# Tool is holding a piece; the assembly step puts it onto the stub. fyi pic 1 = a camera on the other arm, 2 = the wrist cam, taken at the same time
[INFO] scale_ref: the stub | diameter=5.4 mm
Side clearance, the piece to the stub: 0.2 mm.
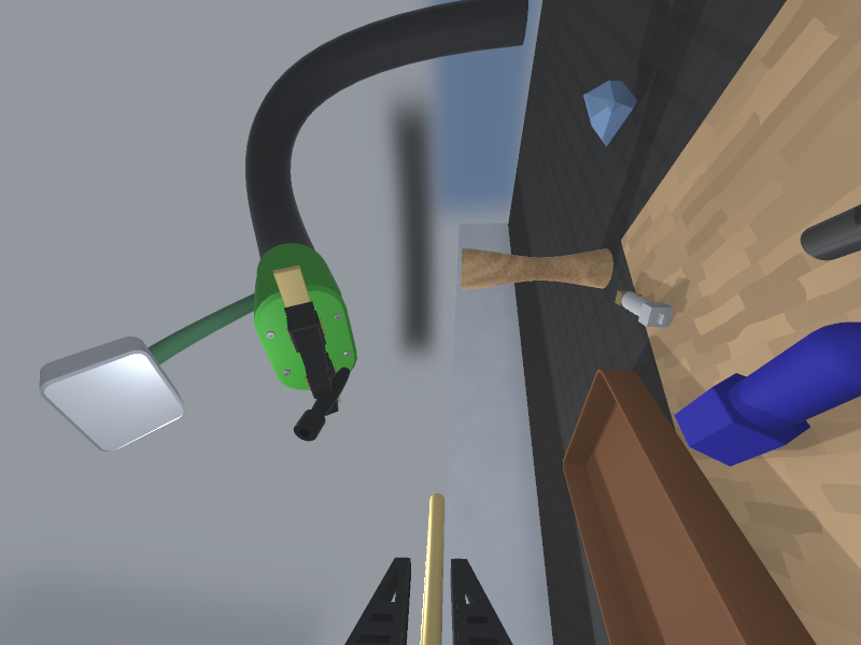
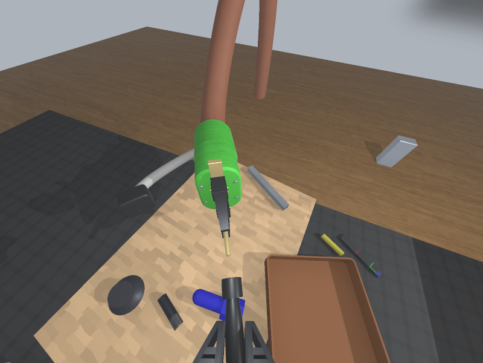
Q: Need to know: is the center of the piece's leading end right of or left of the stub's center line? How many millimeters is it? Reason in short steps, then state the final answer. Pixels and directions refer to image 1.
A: Leading end at [304, 433], stub at [437, 496]
Gap along the axis ≈ 29.9 mm
Pushed straight on, it lands at [269, 489]
Its miss has a component of 161.5 px left
Scale that way ≈ 2.6 px/mm
Offset = 161.5 / 2.6 = 62.1 mm
=> 62.1 mm left

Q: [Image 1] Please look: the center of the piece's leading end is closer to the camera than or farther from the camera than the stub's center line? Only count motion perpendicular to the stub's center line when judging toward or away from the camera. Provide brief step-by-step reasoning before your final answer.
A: Image 1: leading end at [304, 433], stub at [437, 496]
Image 2: leading end at [231, 278], stub at [228, 255]
Let g be the gap along the axis, d the offset away from image 1's camera, and s the offset to the right in image 1
s ≈ -62.1 mm
In image 1 it looks 22.5 mm out along the axis: 0.81 g - 0.56 d - 0.18 s = 22.5
In image 2 it looks 0.0 mm across the axis (right is positive): 0.94 d + 0.34 s = 0.0
Solving: g = 29.5 mm, d = 22.5 mm
=> farther

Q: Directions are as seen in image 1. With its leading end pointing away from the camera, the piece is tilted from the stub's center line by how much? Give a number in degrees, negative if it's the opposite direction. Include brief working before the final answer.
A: Leading end at [304, 433]
30 mm back along its center line: [331, 391]
If it were straight, that would be at [328, 395]
The difference has a component of 4.2 px closer to the camera
At about 1.36 px/mm, that's 4.2 / 1.36 = 3.1 mm
Its rear end leans asin(3.1 / 30) = 6° that way, so its leading end points farther from the camera
=> +6

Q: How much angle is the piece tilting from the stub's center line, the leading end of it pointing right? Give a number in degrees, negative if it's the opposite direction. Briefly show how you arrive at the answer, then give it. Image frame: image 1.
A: Leading end at [304, 433]
30 mm back along its center line: [331, 391]
If it were straight, that would be at [328, 395]
The difference has a component of 2.4 px right
At about 1.74 px/mm, that's 2.4 / 1.74 = 1.4 mm
Its rear end leans asin(1.4 / 30) = 3° that way, so its leading end points left
=> -3
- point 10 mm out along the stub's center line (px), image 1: [438, 473]
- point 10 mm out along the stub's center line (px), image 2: [229, 266]
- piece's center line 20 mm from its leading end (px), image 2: [233, 321]
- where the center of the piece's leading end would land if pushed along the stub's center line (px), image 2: [225, 230]

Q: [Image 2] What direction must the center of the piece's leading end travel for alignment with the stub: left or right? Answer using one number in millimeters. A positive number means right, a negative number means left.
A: 0.0
